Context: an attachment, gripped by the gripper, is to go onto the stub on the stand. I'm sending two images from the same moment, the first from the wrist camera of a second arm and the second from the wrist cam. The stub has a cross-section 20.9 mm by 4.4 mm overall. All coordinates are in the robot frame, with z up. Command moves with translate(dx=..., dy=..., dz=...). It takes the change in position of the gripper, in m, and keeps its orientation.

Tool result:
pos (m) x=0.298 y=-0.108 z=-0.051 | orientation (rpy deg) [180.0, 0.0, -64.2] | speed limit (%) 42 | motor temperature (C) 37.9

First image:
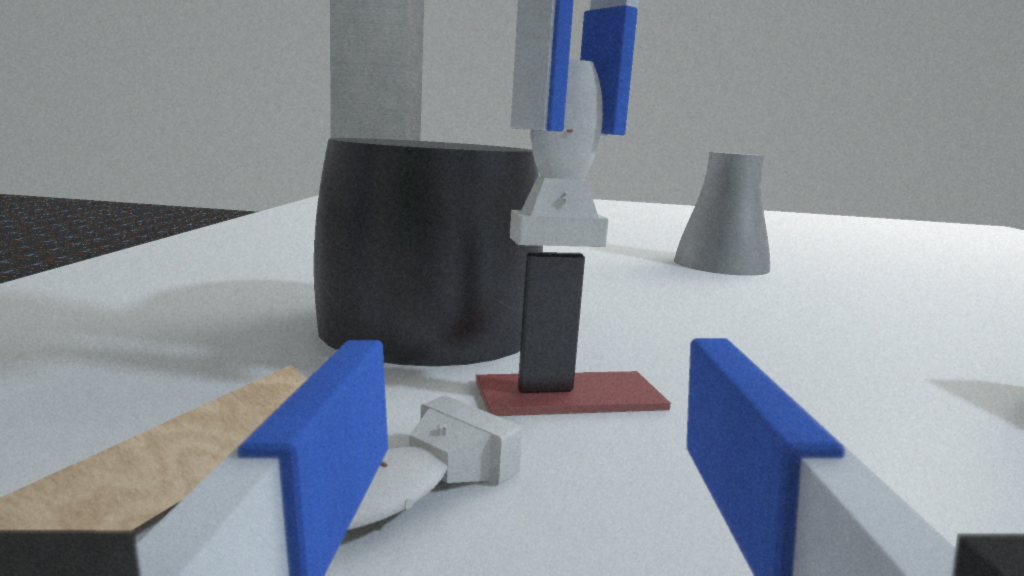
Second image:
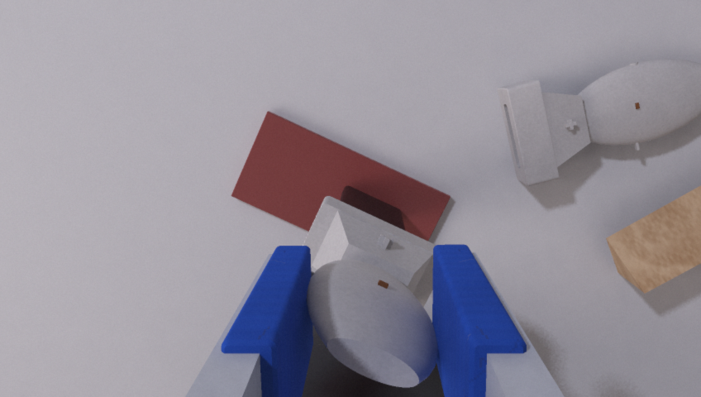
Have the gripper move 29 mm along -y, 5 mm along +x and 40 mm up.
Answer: translate(dx=0.005, dy=-0.029, dz=0.040)
